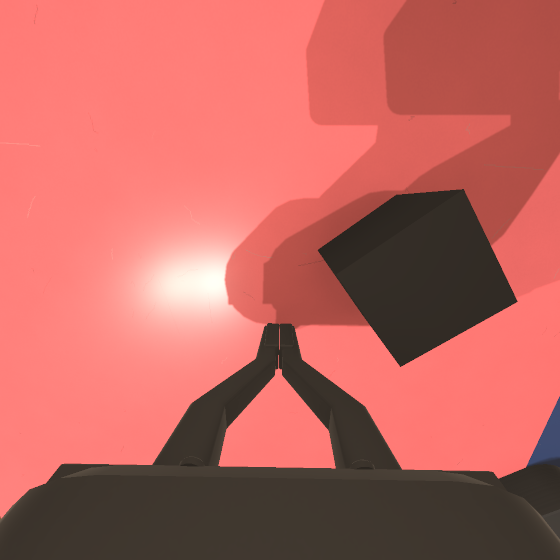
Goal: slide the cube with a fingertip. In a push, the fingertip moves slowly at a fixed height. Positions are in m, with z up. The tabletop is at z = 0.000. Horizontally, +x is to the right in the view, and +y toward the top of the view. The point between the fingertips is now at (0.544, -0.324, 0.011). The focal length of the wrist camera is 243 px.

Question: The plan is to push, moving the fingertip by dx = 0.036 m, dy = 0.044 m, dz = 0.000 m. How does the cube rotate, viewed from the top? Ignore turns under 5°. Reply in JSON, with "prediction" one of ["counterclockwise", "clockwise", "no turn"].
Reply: {"prediction": "clockwise"}
